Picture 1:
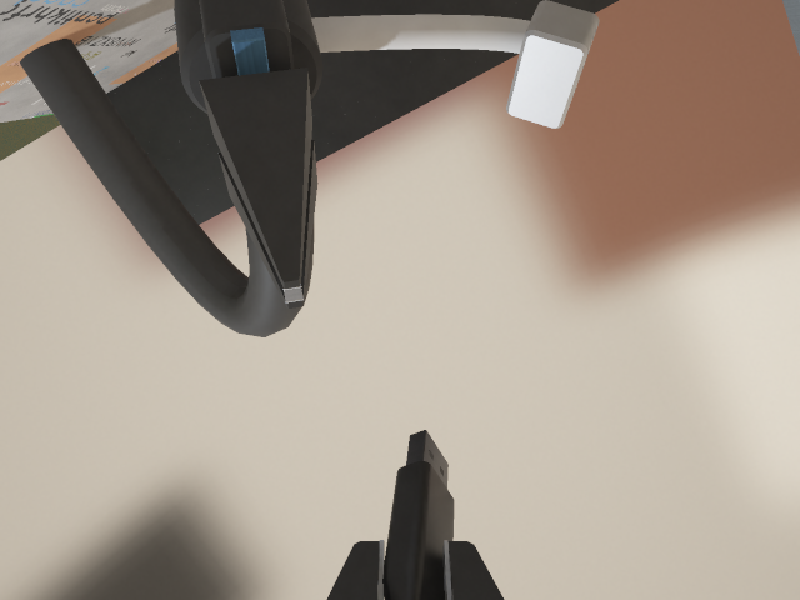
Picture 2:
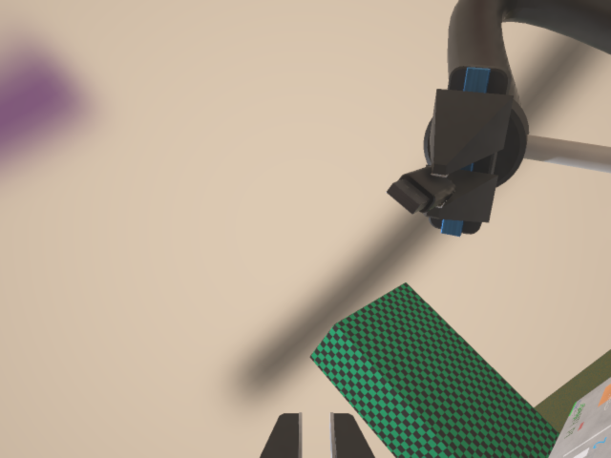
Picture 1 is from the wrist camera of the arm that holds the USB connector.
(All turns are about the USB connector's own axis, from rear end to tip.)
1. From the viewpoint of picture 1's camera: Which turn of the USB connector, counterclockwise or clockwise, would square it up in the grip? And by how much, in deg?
clockwise, 29 degrees
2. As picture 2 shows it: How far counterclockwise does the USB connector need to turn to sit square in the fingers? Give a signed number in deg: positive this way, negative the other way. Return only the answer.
29
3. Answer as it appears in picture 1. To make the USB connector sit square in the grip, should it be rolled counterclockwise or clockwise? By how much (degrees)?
clockwise, 29 degrees
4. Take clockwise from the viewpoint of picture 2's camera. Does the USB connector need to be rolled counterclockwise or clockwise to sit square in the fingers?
counterclockwise
